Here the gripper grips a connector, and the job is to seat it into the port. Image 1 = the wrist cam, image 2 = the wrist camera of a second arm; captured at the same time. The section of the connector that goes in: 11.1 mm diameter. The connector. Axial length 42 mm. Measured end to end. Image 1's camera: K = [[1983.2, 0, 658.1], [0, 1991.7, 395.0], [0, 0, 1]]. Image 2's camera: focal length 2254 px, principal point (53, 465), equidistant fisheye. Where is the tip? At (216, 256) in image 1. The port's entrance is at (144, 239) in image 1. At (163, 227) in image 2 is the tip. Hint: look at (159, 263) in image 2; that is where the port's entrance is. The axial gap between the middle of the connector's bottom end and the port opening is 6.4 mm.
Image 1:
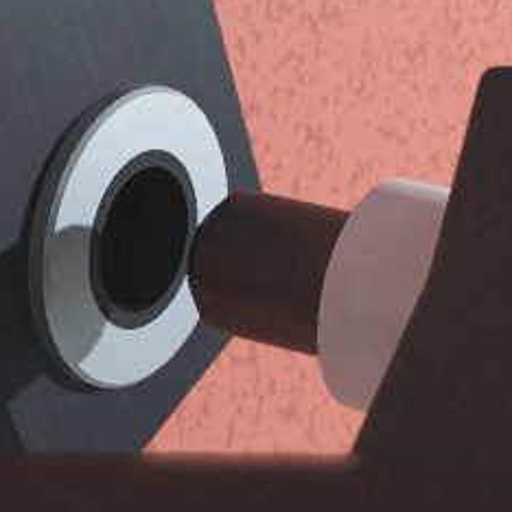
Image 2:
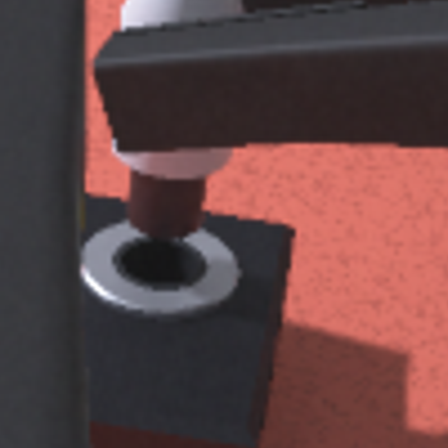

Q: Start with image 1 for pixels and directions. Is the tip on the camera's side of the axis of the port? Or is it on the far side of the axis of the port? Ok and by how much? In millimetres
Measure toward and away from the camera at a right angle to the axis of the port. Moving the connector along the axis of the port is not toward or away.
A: 0.0 mm

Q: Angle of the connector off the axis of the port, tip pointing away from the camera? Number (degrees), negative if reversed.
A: 0

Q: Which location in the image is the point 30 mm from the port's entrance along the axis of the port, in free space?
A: (495, 322)

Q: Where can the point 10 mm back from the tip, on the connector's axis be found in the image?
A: (331, 283)

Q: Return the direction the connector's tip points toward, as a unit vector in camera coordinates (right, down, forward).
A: [-0.92, -0.22, 0.31]

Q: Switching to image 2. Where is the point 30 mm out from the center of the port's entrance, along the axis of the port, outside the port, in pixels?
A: (177, 87)

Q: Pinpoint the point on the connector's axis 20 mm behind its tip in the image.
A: (175, 109)

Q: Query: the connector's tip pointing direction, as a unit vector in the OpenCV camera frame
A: [-0.05, 0.76, 0.65]

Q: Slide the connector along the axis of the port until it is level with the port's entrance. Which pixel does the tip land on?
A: (160, 263)

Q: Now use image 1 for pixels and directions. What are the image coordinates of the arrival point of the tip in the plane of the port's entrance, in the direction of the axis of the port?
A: (144, 240)
